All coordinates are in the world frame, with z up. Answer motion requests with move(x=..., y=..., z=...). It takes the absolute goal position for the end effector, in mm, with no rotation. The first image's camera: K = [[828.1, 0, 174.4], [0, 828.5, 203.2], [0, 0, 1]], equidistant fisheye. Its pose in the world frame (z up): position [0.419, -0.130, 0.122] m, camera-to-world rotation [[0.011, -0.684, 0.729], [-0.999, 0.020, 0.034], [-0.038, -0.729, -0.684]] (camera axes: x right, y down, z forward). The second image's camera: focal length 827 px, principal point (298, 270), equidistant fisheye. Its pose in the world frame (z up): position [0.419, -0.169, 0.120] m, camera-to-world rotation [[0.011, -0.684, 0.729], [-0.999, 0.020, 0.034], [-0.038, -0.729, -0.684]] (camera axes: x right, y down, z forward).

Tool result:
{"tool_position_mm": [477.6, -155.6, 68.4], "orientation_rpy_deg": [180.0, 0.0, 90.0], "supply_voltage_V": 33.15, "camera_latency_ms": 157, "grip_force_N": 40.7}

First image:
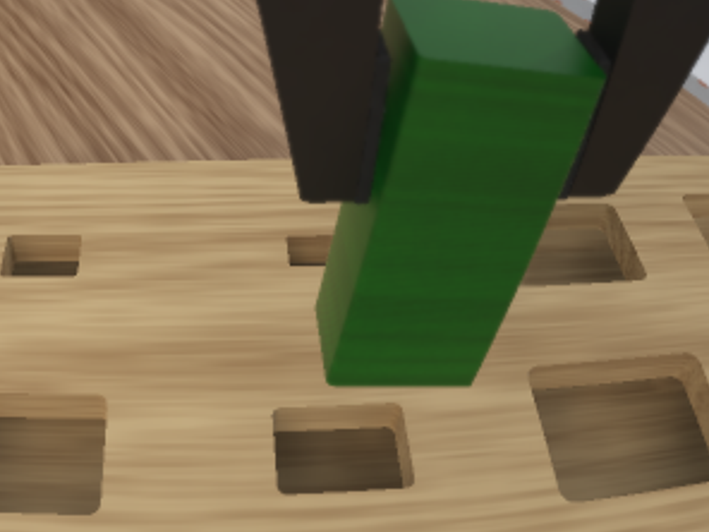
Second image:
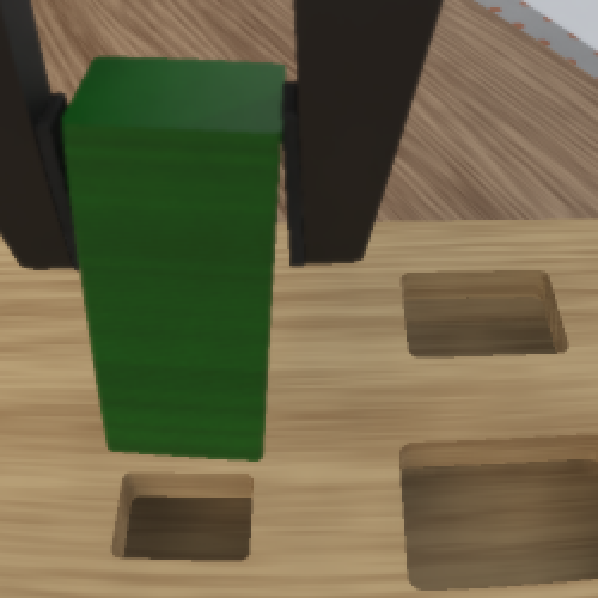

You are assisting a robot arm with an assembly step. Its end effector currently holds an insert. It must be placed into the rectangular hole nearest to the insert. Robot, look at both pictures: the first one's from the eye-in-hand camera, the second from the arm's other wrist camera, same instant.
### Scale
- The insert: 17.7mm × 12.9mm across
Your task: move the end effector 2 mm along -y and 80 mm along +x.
move(x=557.6, y=-157.6, z=68.4)

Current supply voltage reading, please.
33.15 V
